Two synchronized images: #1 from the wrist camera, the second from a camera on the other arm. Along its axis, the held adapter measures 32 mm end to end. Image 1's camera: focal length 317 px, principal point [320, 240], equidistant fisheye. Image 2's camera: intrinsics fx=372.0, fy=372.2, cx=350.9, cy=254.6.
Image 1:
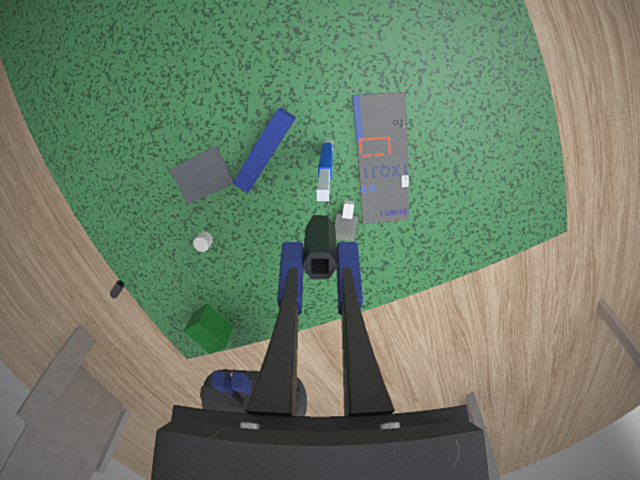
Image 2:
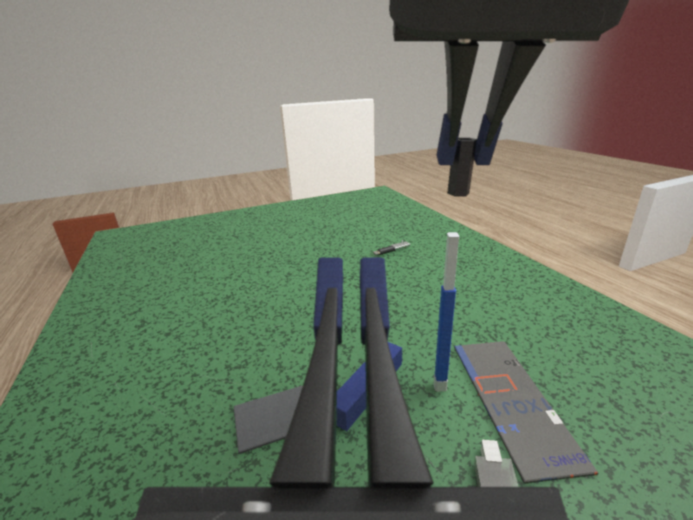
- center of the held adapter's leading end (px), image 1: [320, 226]
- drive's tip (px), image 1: [322, 195]
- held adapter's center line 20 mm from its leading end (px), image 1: [320, 249]
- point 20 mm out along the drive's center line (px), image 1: [321, 210]
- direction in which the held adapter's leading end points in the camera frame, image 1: [0.01, -0.49, 0.87]
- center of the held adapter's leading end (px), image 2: [458, 194]
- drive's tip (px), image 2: [453, 234]
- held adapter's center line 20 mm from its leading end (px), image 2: [462, 160]
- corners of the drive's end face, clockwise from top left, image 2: [447, 232], [456, 232], [459, 236], [449, 236]
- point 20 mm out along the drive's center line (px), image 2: [455, 205]
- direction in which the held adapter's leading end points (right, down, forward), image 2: [0.01, 0.90, 0.45]
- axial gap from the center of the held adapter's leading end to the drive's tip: 28.4 mm
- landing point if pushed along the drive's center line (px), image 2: [454, 237]
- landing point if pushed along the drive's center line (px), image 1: [322, 203]

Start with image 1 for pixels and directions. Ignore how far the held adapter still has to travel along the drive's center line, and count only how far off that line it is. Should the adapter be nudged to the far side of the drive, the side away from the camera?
No

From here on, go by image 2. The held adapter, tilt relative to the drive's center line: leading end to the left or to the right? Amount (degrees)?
2° left

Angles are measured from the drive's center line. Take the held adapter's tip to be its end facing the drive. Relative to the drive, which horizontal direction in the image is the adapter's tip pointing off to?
Left
